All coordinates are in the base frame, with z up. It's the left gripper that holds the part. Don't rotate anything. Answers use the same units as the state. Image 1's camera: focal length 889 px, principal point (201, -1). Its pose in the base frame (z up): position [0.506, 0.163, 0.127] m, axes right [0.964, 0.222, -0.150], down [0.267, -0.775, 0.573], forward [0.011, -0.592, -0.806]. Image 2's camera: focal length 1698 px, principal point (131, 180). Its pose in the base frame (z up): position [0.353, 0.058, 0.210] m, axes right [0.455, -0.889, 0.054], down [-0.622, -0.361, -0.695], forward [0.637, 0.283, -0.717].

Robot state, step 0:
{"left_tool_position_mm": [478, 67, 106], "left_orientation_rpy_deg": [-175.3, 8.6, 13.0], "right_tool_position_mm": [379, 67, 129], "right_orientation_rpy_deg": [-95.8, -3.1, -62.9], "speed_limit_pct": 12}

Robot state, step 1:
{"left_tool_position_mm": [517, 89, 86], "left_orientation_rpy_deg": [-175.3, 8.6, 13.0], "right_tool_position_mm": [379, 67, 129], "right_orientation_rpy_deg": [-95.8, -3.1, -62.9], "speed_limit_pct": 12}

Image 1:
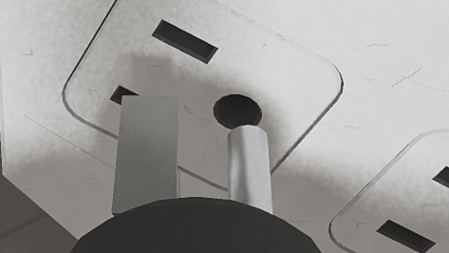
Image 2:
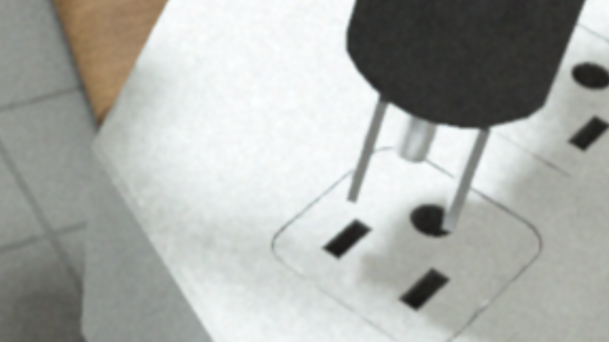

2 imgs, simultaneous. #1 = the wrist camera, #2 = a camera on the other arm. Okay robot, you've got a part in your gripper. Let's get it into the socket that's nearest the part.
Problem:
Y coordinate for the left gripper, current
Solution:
89 mm
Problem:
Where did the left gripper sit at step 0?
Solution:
[478, 67, 106]
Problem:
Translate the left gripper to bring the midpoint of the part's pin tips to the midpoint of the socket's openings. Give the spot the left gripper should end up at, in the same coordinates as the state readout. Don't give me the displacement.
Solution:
[516, 87, 76]
